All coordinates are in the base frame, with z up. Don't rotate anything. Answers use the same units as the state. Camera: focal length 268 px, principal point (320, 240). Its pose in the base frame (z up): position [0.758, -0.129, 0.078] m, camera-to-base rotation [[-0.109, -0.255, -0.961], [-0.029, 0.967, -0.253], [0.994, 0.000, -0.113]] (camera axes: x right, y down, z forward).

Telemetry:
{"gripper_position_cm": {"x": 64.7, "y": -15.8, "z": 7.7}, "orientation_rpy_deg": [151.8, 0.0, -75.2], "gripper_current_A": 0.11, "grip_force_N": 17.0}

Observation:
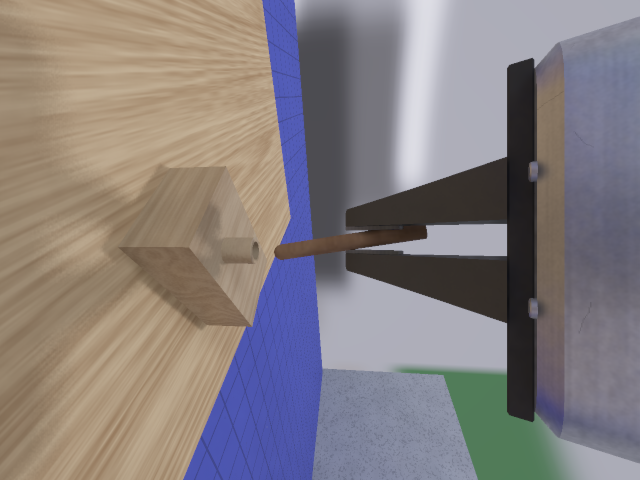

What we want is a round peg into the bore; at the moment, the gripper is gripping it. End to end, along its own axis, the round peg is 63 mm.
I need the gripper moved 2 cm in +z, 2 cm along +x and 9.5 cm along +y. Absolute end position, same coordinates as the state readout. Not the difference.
{"x": 66.7, "y": -6.3, "z": 9.7}
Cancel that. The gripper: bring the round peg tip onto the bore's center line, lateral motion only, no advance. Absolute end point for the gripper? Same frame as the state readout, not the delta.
{"x": 65.1, "y": -15.8, "z": 7.7}
